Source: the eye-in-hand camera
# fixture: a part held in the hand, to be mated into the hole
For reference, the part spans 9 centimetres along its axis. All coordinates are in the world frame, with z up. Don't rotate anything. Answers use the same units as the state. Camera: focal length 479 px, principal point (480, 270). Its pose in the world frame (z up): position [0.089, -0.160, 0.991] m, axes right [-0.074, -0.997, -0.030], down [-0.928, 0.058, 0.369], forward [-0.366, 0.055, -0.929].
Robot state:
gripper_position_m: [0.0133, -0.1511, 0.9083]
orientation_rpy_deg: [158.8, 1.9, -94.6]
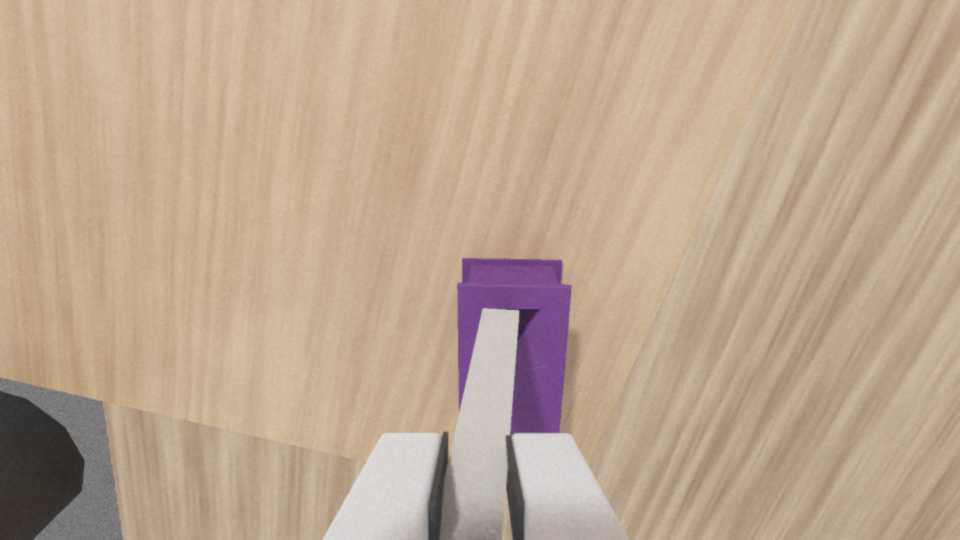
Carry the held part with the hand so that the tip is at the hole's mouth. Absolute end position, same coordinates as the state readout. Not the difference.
[0.0092, -0.1571, 0.9019]
